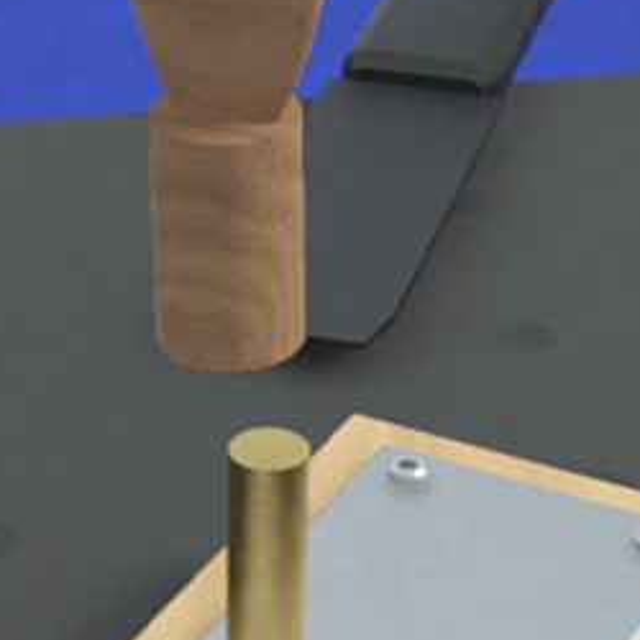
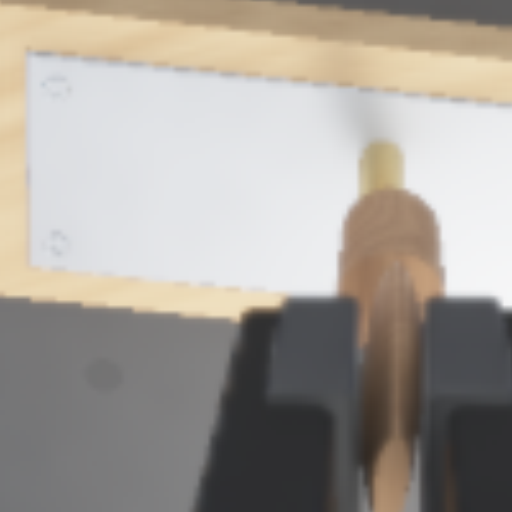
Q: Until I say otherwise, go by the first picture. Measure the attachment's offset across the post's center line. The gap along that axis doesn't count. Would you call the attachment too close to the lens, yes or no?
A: No
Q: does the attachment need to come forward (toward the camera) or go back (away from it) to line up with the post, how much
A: forward, 3.1 mm
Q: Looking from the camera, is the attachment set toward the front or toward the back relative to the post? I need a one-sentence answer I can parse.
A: It is set toward the back.
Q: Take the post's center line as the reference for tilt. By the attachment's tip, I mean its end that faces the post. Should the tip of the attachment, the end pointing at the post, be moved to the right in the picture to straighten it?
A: No
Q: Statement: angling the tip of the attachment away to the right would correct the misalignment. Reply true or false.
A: false
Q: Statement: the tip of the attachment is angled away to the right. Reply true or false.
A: true
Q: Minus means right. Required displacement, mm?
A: -3.8 mm
